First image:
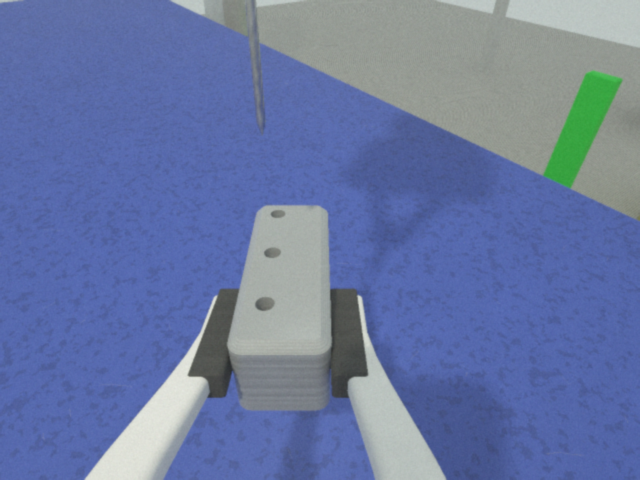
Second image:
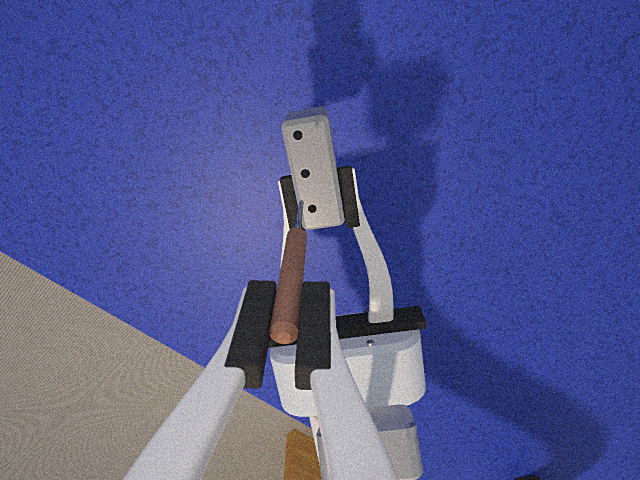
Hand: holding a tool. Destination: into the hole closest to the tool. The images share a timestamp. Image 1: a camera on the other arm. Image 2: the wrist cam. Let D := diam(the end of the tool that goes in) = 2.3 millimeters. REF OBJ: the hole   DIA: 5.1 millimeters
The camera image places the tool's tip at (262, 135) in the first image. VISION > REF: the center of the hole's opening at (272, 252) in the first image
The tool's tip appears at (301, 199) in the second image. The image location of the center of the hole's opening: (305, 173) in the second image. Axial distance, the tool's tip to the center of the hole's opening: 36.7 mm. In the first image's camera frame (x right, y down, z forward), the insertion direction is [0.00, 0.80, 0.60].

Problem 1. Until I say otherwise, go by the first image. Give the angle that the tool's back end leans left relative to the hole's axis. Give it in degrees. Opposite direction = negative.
0
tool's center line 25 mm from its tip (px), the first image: (252, 21)
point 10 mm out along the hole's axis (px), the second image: (304, 180)
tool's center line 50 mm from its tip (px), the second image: (294, 253)
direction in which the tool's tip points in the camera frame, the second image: [0.01, -0.47, 0.88]
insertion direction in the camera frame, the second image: [0.01, -0.47, 0.88]
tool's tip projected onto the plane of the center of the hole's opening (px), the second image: (305, 173)
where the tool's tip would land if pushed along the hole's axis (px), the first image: (272, 252)
